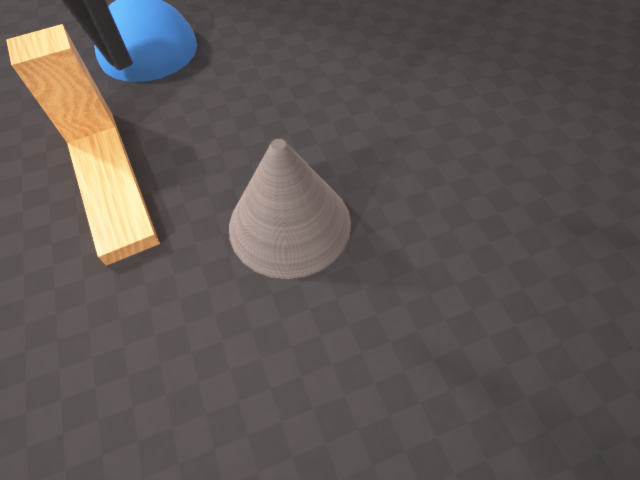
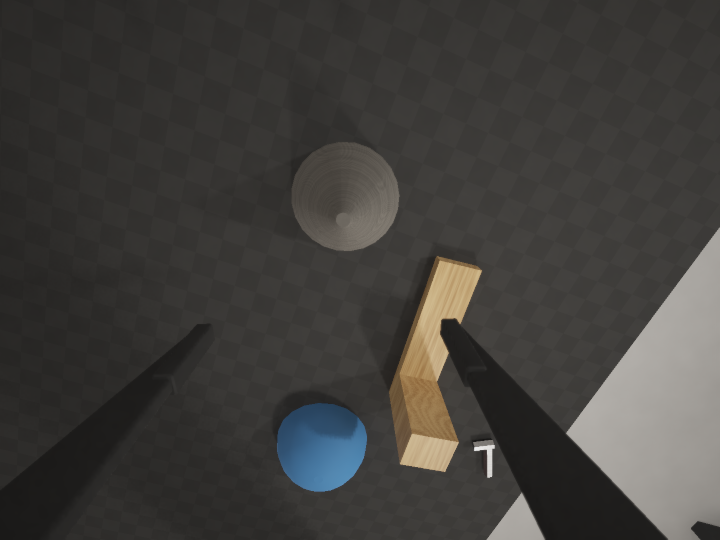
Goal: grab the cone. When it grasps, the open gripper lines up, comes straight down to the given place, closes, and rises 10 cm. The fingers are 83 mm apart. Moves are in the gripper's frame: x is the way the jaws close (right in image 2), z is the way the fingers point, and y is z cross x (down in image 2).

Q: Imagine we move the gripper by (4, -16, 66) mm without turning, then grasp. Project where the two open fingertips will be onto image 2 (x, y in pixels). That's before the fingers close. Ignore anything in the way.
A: (264, 240) and (419, 237)

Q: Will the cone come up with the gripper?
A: No
